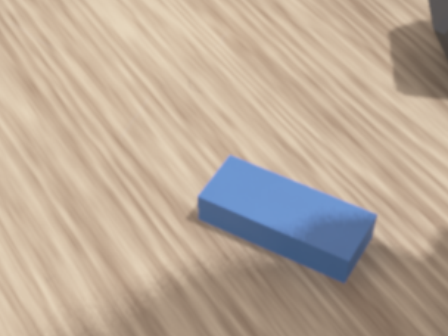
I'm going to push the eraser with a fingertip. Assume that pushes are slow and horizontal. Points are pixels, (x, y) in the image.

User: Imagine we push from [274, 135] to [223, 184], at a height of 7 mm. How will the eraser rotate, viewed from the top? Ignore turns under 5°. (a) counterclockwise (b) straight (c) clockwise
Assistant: a
